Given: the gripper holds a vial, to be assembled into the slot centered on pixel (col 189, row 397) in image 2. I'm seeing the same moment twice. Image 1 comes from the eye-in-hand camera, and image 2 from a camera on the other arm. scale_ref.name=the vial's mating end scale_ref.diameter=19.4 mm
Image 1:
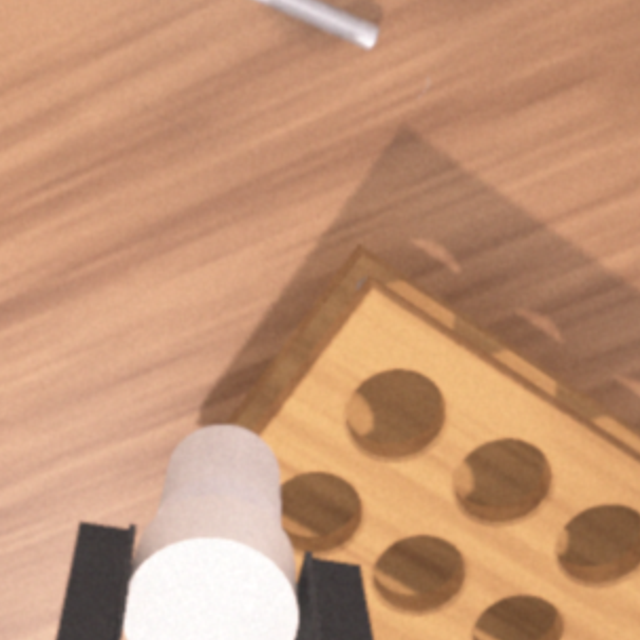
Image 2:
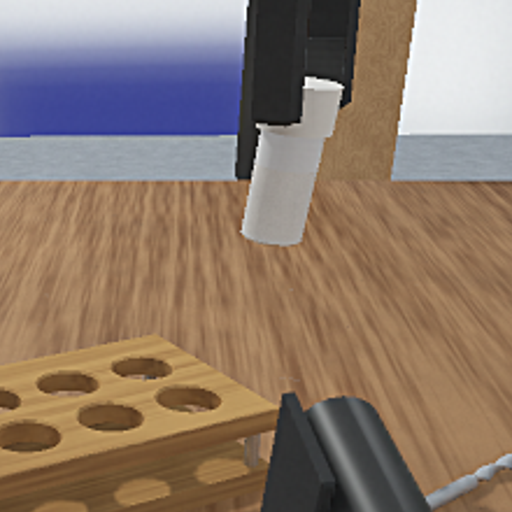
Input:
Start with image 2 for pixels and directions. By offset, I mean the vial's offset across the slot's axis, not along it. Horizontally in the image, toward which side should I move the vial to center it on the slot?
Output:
The left.

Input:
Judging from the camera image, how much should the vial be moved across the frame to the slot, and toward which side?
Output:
22 mm toward the left

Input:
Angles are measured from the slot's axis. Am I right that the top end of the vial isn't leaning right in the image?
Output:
No

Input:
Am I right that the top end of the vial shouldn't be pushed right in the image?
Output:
Yes

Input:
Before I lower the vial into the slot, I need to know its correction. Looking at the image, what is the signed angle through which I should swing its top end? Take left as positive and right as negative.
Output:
6°

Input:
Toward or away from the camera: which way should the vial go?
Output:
Toward the camera

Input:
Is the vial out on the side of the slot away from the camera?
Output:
Yes

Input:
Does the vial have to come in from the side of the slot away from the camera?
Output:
Yes
